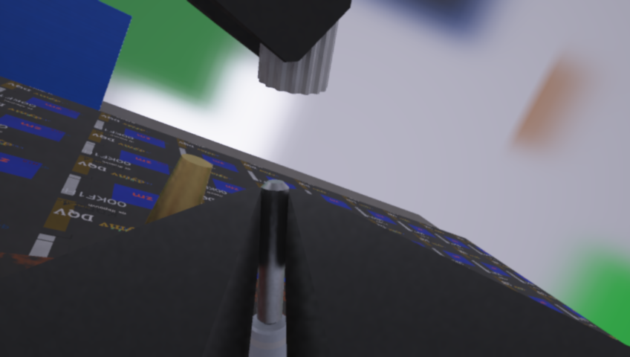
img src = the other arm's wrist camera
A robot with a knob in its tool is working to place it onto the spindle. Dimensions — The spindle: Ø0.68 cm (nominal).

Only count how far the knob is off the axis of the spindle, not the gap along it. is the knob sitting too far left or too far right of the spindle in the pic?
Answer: too far right

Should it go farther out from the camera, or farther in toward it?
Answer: Farther out from the camera, 2.2 mm.

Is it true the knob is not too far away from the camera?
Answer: Yes

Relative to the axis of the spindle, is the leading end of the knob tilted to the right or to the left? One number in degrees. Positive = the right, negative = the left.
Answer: -3.9

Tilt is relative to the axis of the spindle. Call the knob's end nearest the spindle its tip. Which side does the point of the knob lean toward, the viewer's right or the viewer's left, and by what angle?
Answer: The viewer's left, 3.9°

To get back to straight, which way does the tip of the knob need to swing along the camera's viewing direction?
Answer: Toward the camera

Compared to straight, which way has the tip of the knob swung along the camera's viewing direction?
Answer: Away from the camera

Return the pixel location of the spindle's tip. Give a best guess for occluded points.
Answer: [275, 181]

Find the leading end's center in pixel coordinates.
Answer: [292, 82]

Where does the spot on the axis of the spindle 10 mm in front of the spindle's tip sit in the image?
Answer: [277, 141]

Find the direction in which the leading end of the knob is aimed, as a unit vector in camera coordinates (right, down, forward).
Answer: [-0.15, 0.86, 0.49]

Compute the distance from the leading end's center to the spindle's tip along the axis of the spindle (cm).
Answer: 2.38 cm

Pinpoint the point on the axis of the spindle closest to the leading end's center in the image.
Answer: [280, 82]

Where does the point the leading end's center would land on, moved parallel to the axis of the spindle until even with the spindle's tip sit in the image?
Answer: [287, 184]

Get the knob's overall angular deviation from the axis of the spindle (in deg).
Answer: 18.1°
